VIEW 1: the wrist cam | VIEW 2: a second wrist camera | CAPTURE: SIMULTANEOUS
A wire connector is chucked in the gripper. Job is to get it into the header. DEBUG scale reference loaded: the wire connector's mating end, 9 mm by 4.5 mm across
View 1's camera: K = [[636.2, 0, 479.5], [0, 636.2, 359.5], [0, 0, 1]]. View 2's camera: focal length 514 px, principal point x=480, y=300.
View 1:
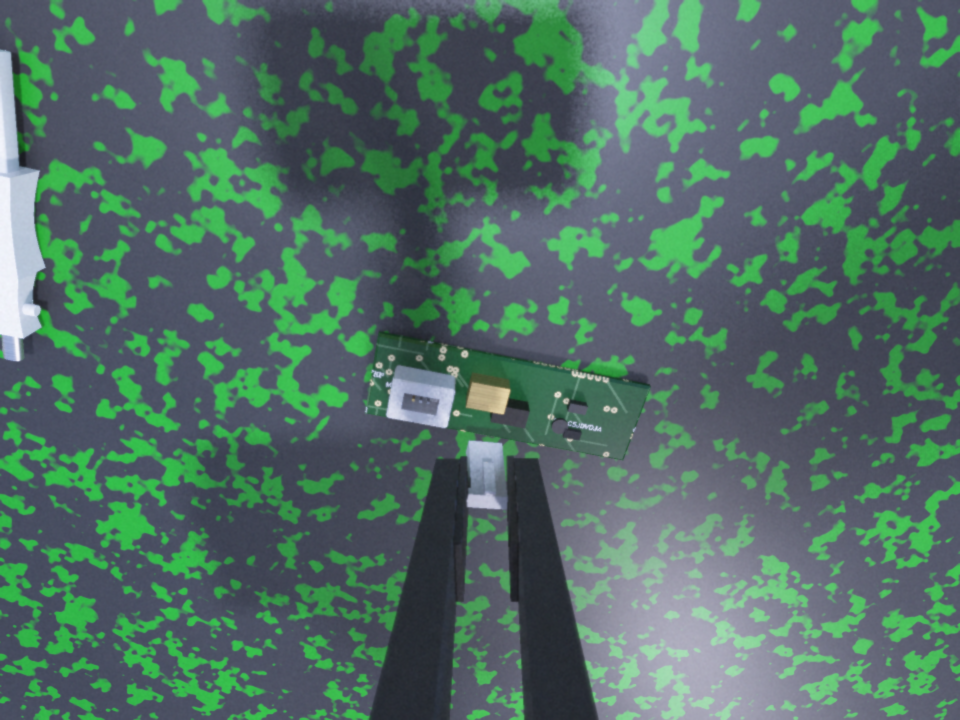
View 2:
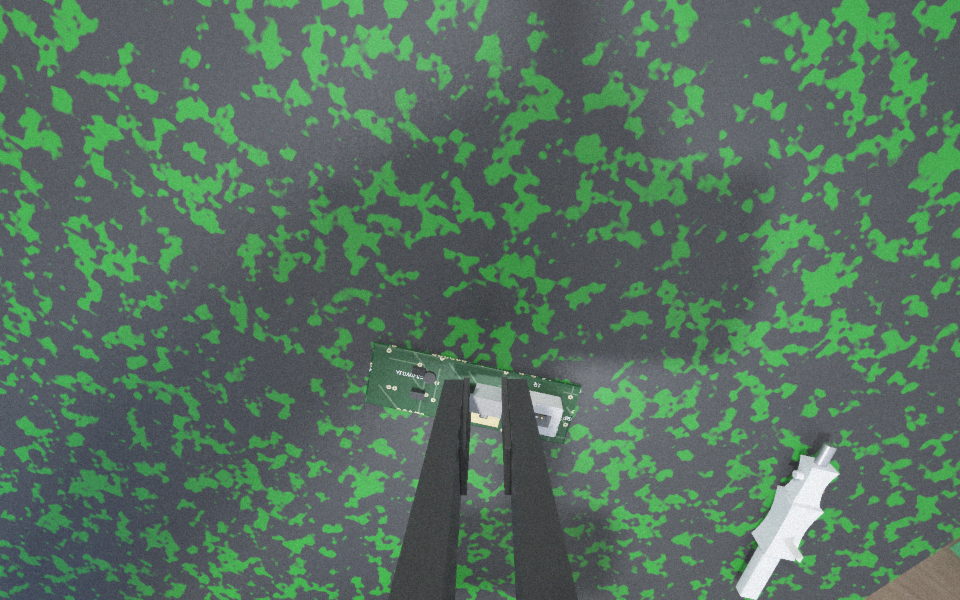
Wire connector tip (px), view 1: x=483, y=446
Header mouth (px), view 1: x=420, y=404
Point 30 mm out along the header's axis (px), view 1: x=410, y=470
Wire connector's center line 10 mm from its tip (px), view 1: x=486, y=476
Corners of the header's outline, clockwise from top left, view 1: x=404, y=392, x=439, y=399, x=436, y=415, x=400, y=409
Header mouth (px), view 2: x=536, y=419
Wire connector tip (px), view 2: x=488, y=391
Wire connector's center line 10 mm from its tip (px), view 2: x=486, y=399
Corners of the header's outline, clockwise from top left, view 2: x=525, y=410, x=551, y=416, x=548, y=428, x=521, y=422
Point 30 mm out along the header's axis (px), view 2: x=543, y=476
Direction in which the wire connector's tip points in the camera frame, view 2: [0.08, -0.08, 0.99]
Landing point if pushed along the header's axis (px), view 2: x=489, y=388
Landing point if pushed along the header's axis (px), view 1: x=483, y=442
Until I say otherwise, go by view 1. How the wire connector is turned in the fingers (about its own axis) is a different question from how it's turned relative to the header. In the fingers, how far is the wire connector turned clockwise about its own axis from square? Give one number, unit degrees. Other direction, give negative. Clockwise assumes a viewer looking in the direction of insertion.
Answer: 11
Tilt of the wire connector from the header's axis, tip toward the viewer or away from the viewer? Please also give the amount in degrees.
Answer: 15 deg toward
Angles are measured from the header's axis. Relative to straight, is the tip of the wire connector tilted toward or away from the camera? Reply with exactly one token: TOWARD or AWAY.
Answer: TOWARD
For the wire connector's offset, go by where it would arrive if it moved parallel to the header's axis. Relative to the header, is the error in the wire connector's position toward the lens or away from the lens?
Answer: Away from the lens
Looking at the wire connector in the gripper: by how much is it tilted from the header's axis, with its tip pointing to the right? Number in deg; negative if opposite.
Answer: -3
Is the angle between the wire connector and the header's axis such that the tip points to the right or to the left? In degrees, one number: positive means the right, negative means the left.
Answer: -3
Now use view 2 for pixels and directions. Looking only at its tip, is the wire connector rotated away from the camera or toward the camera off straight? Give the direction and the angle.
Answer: Away from the camera, 16°
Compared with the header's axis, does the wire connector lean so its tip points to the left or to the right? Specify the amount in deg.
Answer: 1 deg right
